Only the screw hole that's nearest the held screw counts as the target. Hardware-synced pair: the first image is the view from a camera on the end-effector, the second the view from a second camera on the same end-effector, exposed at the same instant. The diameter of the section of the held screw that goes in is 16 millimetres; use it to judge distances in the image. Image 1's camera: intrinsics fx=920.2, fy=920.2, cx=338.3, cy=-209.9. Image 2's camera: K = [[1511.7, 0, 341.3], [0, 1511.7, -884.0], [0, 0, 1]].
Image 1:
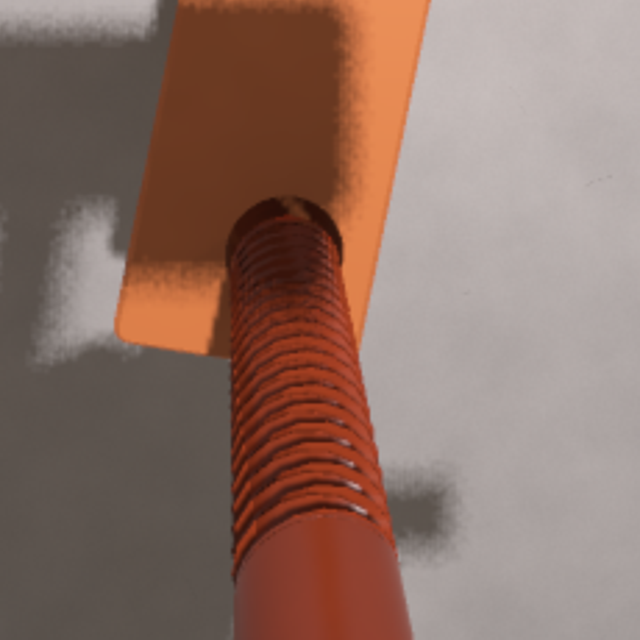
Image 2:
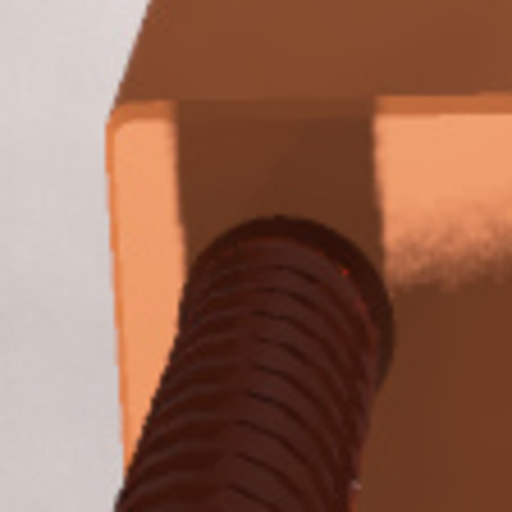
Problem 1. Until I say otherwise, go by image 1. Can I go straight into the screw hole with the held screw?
Not yet. Tilt the held screw's tail end 3° left and 5° to the near side, pivoting on its tip. Move the held screw 0.5 mm to the near side. Then push it straight in.
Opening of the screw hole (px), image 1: (284, 254)
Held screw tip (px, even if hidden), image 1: (284, 264)
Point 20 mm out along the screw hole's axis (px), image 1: (285, 339)
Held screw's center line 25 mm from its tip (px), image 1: (298, 395)
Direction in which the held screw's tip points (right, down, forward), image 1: [-0.12, -0.11, 0.99]
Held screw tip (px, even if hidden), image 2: (281, 339)
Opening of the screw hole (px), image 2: (285, 327)
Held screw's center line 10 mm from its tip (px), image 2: (255, 438)
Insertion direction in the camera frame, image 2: [0.07, 0.02, 1.00]
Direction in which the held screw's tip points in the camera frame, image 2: [0.15, 0.08, 0.99]
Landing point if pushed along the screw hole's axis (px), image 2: (283, 320)
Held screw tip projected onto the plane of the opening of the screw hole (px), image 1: (284, 257)
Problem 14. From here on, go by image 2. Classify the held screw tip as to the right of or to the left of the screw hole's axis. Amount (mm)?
0.2 mm left
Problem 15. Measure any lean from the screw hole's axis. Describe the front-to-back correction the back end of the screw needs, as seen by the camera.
Leaning away from the camera
